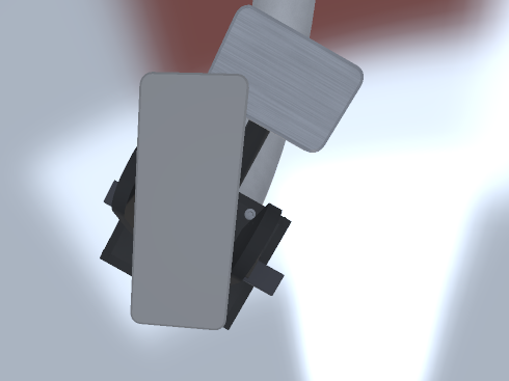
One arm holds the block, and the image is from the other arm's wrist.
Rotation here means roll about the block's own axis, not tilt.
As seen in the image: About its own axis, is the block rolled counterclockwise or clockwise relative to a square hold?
counterclockwise
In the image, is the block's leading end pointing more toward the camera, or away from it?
toward
